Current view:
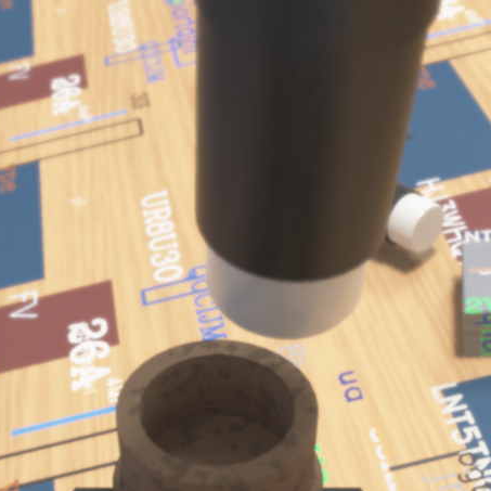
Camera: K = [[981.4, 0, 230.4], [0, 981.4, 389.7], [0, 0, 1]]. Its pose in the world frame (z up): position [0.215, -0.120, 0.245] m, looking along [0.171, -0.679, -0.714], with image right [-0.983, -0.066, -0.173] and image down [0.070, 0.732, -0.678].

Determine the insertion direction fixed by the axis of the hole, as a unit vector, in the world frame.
[0.17, 0.04, -0.98]

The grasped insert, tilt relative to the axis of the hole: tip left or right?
Left

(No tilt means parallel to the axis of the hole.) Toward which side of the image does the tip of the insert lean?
Left

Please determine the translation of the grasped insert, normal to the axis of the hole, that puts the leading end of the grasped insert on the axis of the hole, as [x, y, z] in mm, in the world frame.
[7.3, 9.7, 1.7]

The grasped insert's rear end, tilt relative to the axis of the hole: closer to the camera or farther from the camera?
Closer

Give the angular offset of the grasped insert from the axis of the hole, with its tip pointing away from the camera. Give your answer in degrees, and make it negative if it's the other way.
7

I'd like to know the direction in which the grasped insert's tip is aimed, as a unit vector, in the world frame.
[0.21, -0.08, -0.97]

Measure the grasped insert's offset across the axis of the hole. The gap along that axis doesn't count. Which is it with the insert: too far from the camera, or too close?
Too far from the camera, 9.4 mm.

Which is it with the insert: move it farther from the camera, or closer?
Move it closer to the camera, 9.4 mm.

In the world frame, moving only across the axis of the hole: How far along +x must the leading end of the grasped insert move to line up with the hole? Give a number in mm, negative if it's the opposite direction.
7.3
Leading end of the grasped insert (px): (283, 283)
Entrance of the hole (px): (217, 407)
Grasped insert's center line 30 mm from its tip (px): (306, 66)
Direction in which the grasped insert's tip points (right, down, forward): [-0.03, 0.62, 0.79]
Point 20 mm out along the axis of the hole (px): (215, 278)
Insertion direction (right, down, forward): [0.00, 0.71, 0.70]
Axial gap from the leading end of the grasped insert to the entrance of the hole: 11.9 mm
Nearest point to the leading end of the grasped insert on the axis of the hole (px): (216, 334)
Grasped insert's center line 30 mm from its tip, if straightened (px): (295, 46)
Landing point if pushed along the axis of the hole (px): (280, 356)
